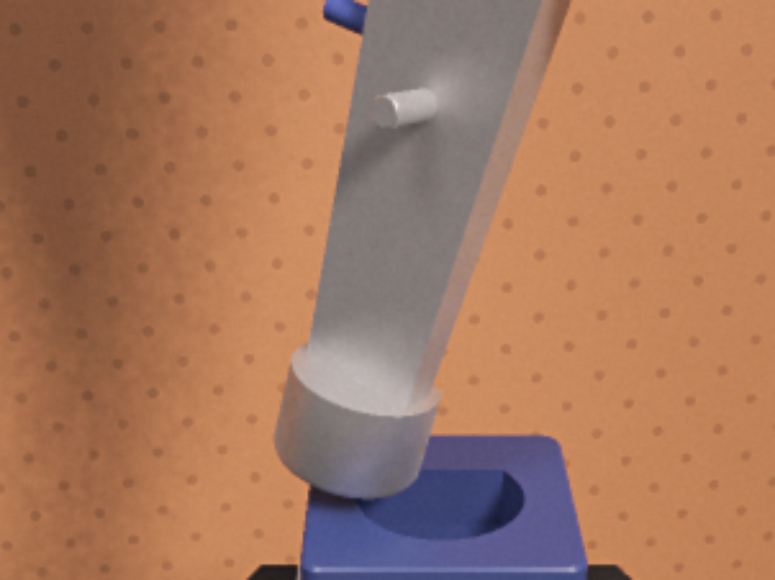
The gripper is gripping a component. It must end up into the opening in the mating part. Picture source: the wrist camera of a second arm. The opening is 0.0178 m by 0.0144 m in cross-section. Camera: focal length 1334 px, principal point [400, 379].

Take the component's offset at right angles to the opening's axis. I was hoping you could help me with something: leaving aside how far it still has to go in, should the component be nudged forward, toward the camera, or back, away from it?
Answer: forward
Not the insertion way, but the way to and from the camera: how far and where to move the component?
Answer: 1.4 mm closer to the camera
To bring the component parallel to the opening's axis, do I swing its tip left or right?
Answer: Right
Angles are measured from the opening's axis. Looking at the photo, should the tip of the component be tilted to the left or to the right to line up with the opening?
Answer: To the right.
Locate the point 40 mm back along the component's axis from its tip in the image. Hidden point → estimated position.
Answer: [441, 95]
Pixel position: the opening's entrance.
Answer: [440, 495]
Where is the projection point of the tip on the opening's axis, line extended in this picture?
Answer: [440, 463]
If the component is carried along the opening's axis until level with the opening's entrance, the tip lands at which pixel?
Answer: [346, 489]
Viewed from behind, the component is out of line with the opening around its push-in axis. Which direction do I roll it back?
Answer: Counterclockwise
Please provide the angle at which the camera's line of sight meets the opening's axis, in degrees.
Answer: 60°
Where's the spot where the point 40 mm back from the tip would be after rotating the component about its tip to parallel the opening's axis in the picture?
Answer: [337, 78]
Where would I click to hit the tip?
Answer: [345, 457]
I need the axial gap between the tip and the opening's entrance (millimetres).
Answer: 3.9 mm
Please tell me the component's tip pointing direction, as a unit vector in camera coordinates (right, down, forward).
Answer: [-0.24, 0.86, 0.45]
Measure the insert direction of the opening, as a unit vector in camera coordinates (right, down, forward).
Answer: [0.00, 0.90, 0.43]
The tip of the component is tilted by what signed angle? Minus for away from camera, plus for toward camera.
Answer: -3°
